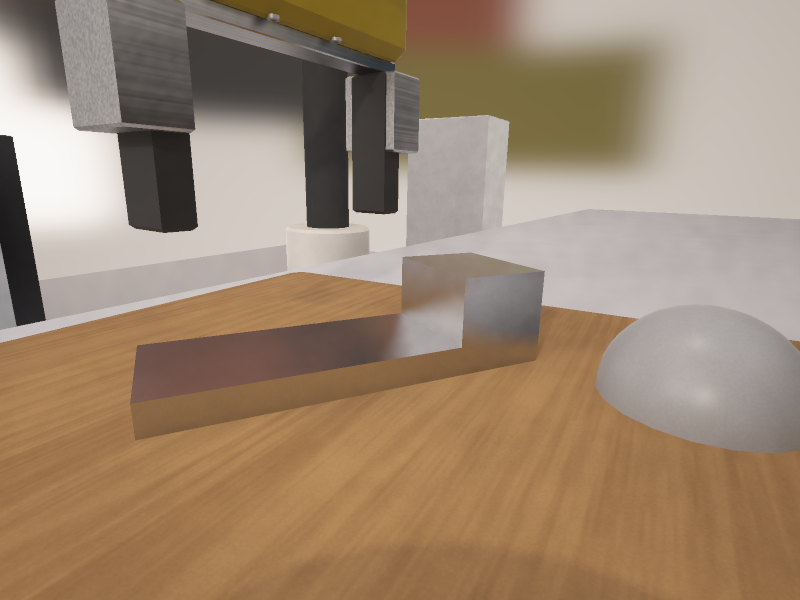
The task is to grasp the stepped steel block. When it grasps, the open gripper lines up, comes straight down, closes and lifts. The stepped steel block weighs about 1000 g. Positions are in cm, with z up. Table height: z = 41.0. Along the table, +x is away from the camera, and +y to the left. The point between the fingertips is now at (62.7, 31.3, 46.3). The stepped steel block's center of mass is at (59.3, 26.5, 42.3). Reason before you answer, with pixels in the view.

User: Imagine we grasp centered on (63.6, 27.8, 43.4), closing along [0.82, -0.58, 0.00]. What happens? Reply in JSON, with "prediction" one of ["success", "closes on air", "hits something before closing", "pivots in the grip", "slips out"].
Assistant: Open fingertips: (287, 301) and (430, 264)
Their height above the table: 2.4 cm
Way in: clear.
Between the pads: nothing. They close 0.9 cm to the side of it.
Answer: {"prediction": "closes on air"}
